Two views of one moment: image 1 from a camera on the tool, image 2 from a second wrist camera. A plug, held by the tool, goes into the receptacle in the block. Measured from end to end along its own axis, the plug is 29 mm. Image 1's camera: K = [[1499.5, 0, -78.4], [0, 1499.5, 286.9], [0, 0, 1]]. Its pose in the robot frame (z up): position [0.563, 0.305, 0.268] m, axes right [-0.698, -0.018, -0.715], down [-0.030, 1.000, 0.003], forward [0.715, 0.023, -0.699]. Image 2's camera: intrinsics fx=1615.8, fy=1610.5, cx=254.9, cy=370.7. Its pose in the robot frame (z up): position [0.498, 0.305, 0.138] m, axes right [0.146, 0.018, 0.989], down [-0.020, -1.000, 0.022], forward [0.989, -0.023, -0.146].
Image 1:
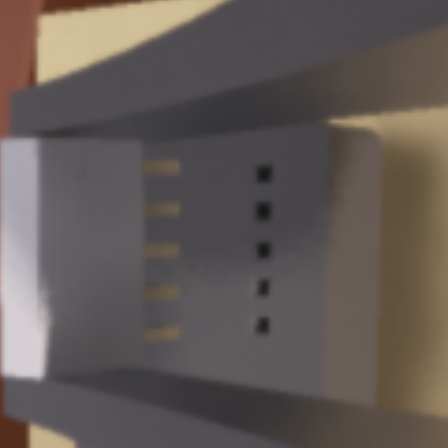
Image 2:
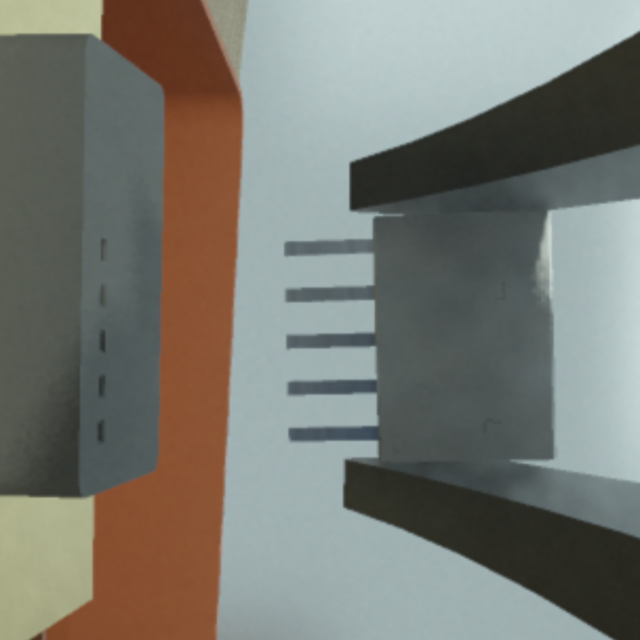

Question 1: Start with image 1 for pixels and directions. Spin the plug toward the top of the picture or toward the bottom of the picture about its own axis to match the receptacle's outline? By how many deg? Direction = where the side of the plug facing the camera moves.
0 degrees

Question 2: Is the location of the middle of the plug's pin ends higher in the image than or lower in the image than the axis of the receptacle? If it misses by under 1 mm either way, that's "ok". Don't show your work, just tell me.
ok

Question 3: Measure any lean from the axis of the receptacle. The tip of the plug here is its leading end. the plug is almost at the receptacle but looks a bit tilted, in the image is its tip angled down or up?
its tip is angled up.

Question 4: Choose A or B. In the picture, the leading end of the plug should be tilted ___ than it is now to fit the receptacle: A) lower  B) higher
A

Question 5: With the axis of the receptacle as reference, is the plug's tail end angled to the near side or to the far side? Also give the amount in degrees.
0 degrees
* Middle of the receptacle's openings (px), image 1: x=261, y=249
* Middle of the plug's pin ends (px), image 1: x=173, y=249
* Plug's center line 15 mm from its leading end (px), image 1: x=96, y=254
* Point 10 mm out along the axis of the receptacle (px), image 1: x=218, y=248
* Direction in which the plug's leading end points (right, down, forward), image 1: [0.72, -0.05, 0.70]
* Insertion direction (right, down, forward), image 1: [0.72, 0.00, 0.70]
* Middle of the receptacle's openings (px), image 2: x=102, y=341
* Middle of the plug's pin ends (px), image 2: x=287, y=341
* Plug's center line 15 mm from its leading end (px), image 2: x=425, y=338
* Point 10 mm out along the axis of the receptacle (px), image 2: x=190, y=343
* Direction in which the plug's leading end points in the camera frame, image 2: [-0.99, 0.02, 0.15]
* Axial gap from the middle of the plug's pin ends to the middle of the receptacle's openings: 20.9 mm
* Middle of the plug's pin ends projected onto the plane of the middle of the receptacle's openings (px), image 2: x=100, y=338
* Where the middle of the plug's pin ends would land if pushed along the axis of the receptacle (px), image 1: x=267, y=252
